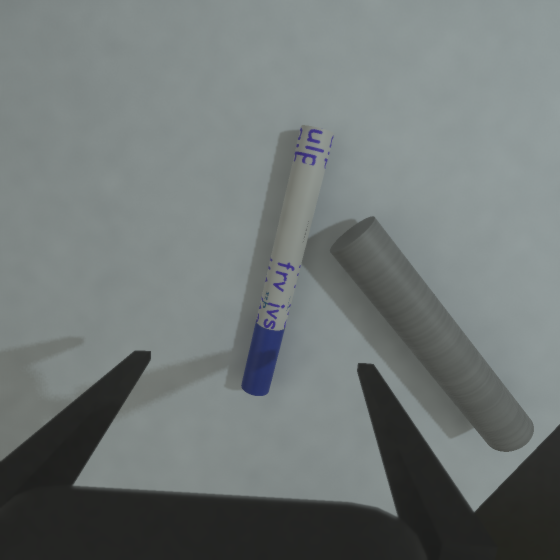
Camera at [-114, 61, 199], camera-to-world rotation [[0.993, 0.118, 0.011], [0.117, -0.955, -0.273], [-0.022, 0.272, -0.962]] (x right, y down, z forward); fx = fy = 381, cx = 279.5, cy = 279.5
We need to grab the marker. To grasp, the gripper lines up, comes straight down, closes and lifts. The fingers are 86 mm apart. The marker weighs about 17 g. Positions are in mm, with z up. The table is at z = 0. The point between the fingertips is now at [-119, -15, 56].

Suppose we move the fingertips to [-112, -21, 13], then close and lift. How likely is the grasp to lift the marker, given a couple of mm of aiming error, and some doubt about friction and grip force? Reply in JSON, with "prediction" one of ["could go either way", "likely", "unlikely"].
{"prediction": "could go either way"}

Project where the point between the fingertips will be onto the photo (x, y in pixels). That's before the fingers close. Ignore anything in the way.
[272, 334]

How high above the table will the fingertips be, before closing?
13 mm
